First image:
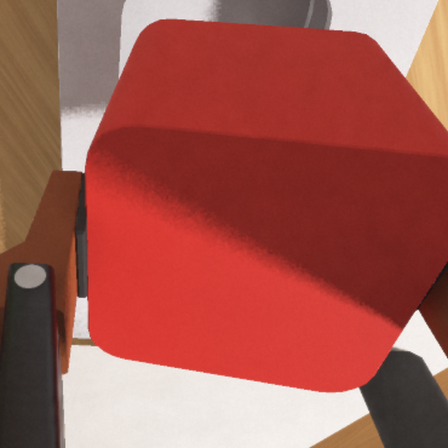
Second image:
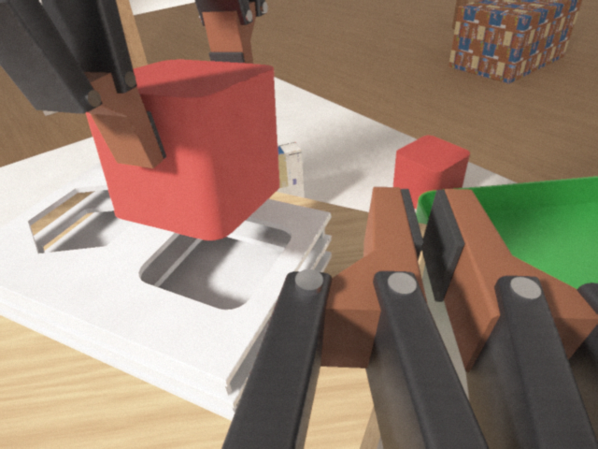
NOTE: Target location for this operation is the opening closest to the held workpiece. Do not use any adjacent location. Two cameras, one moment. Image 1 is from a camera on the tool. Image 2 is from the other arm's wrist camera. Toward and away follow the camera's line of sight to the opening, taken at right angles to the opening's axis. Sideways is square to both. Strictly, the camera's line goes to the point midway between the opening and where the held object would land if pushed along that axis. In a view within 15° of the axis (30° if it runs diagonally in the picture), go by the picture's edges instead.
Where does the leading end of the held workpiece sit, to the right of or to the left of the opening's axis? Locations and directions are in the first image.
Right
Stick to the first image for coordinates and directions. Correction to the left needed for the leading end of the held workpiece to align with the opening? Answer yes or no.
Yes
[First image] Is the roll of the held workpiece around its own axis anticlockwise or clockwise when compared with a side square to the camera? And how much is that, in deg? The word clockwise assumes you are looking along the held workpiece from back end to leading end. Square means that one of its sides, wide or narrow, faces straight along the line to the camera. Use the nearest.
Clockwise, 13 deg
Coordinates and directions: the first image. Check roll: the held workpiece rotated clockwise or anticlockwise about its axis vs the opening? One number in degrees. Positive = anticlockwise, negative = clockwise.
1
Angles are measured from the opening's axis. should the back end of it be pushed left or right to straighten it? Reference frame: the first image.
right
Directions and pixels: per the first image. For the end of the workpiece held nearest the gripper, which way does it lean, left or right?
left
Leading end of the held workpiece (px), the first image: [236, 136]
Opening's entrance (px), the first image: [214, 86]
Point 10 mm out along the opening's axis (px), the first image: [218, 98]
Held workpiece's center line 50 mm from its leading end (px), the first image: [243, 259]
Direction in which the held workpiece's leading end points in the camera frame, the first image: [0.18, -0.61, 0.77]
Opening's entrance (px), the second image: [217, 252]
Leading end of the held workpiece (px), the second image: [202, 198]
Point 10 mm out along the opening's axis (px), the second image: [214, 237]
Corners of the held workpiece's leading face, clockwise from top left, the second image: [106, 216], [189, 166], [286, 182], [220, 244]
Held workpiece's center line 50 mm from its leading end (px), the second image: [184, 90]
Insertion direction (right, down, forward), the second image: [0.06, 0.77, 0.64]
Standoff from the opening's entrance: 36 mm
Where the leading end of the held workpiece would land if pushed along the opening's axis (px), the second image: [216, 253]
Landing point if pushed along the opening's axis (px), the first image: [217, 87]
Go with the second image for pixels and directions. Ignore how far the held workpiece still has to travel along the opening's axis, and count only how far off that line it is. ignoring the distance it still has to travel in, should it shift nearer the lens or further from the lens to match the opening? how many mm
further from the lens, 1 mm
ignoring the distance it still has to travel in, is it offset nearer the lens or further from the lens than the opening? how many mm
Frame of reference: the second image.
nearer the lens, 1 mm
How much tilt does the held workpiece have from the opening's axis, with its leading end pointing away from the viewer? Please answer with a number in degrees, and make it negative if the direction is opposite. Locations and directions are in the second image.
-7
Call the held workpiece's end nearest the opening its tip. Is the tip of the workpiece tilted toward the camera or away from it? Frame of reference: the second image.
toward
